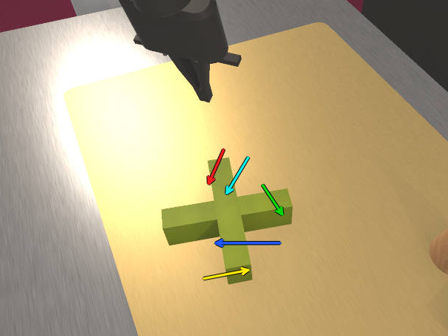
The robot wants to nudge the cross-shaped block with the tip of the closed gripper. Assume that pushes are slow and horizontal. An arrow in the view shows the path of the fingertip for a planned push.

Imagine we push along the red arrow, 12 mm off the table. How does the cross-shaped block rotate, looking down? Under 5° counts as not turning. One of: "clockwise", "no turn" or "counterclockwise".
counterclockwise
